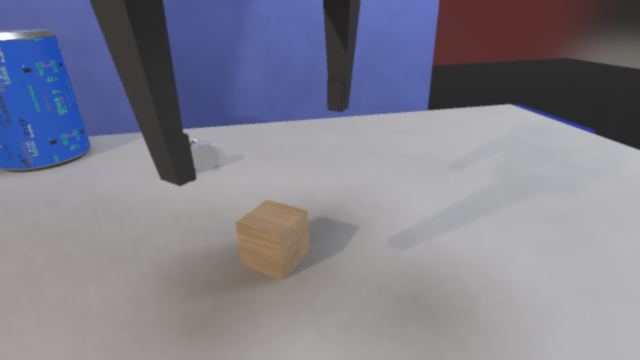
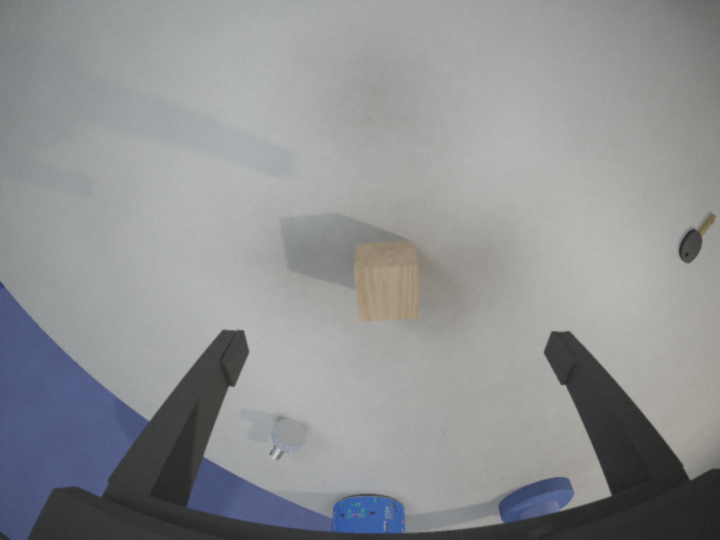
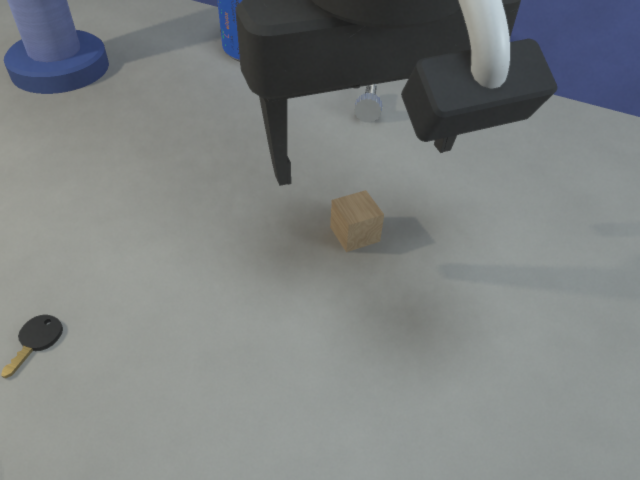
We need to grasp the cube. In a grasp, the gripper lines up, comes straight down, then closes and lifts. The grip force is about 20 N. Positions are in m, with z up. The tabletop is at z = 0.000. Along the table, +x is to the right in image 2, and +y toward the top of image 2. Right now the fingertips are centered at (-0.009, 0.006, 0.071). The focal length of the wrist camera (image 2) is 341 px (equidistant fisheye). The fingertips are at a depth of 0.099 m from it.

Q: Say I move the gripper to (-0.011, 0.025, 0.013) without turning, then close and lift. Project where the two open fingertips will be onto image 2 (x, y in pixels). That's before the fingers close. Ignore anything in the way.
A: (277, 218) and (496, 222)

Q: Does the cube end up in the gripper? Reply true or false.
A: false
